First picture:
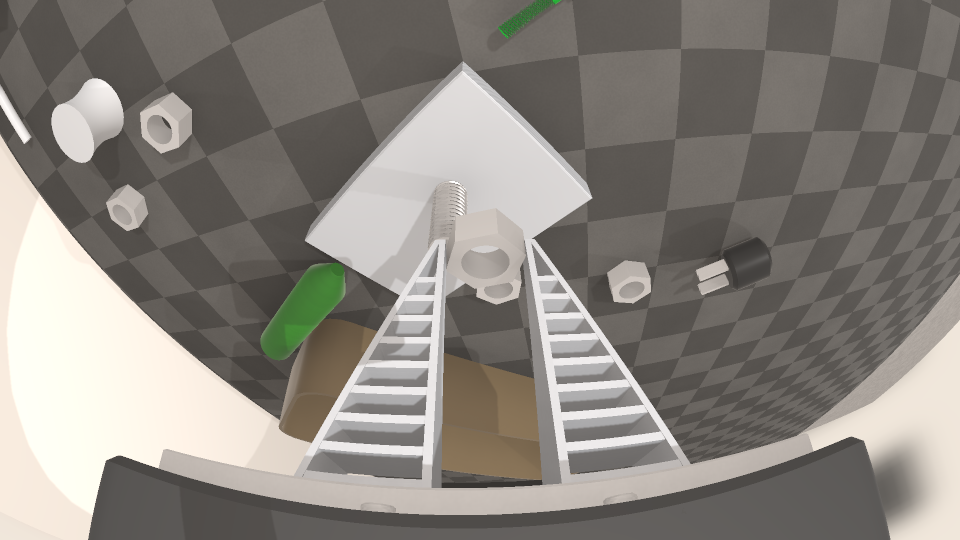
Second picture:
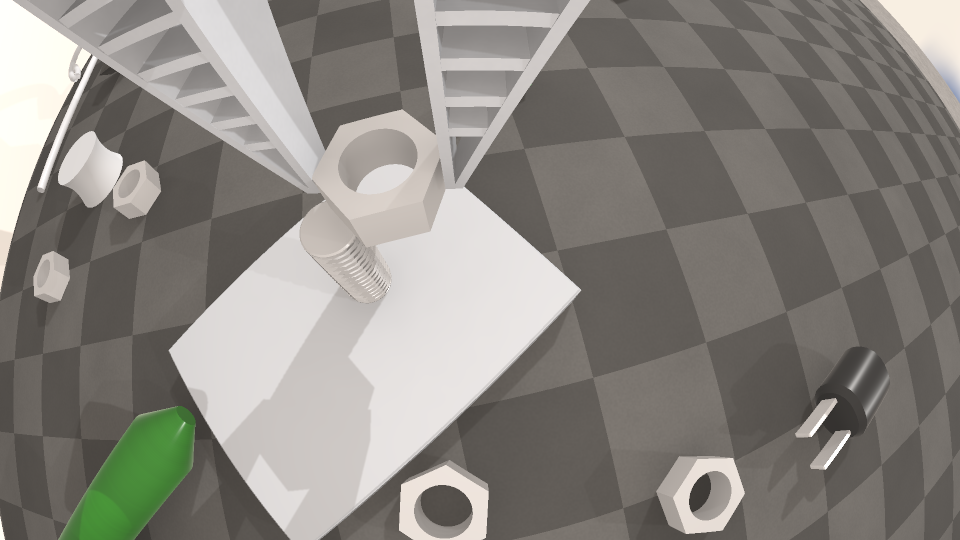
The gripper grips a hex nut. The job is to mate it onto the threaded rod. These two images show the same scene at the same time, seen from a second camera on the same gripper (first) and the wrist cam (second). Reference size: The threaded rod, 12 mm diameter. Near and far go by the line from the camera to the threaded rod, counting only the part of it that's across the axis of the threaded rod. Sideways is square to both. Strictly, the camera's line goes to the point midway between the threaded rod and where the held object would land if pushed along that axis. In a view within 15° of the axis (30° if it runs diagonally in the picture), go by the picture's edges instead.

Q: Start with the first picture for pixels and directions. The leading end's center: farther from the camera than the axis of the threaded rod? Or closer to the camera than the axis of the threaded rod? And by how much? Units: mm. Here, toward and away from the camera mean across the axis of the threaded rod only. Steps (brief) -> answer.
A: The first picture: leading end at (484, 236), threaded rod at (447, 252)
The second picture: leading end at (389, 193), threaded rod at (327, 226)
Let g be the gap along the axis, d the offset away from the first picture's camera, and s the offset to the right in the first picture
s ≈ 10.7 mm
In the first picture it looks -5.0 mm out along the axis: 0.71 g + 0.7 d - 0.05 s = -5.0
In the second picture it looks -1.9 mm out along the axis: 0.57 g - 0.61 d - 0.56 s = -1.9
Solving: g = 0.2 mm, d = -6.6 mm
So: Closer, 6.6 mm

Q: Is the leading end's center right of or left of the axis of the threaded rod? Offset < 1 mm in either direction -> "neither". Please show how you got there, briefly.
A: Leading end at (484, 236), threaded rod at (447, 252)
Gap along the axis ≈ 0.1 mm
Pushed straight on, it lands at (484, 236)
Its miss has a component of 37.0 px right
Scale that way ≈ 3.45 px/mm
Offset = 37.0 / 3.45 = 10.7 mm
So: Right
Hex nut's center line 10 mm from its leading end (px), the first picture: (485, 262)
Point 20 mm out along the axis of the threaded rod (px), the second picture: (280, 161)
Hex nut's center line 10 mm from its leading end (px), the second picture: (377, 160)
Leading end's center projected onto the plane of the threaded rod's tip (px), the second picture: (389, 193)
